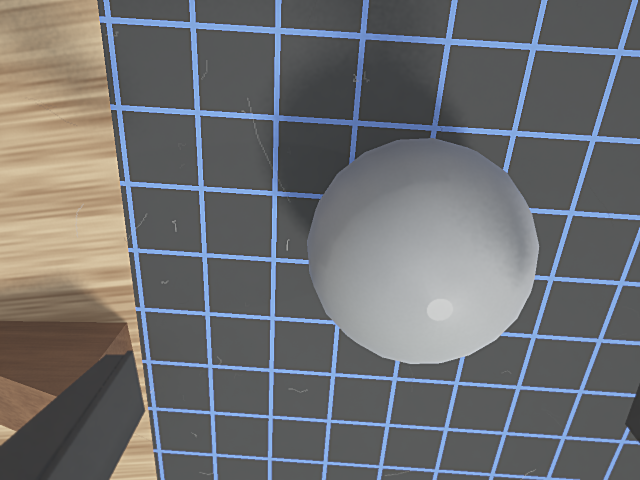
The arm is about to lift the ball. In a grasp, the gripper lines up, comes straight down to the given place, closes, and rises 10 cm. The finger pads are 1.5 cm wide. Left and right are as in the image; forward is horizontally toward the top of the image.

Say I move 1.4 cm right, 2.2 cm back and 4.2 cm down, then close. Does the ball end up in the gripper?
No.

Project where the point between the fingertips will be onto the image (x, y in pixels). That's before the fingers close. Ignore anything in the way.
(414, 347)

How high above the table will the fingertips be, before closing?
4.4 cm
